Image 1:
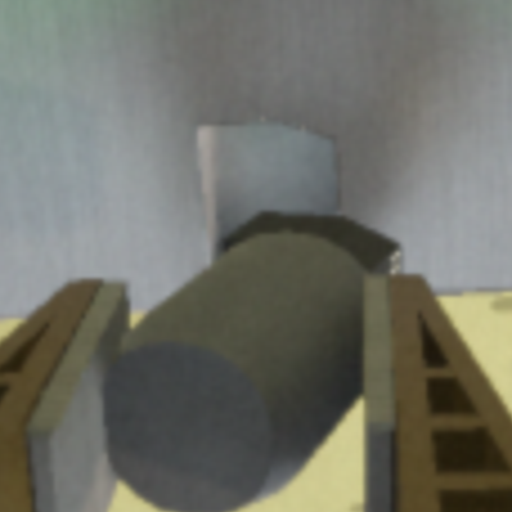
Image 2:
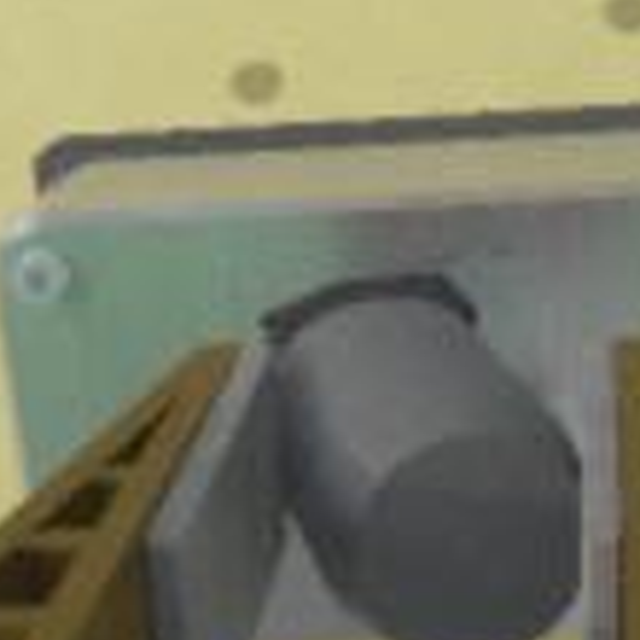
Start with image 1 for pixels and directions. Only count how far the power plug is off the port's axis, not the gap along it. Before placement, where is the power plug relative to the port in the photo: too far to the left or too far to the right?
It's too far to the right.
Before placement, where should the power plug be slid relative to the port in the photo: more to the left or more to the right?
It should be slid more to the left.
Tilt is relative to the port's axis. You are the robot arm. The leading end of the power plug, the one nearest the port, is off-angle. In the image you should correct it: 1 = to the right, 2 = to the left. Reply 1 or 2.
2
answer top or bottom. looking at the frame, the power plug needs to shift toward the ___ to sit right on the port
top
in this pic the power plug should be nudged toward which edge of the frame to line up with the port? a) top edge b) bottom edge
a
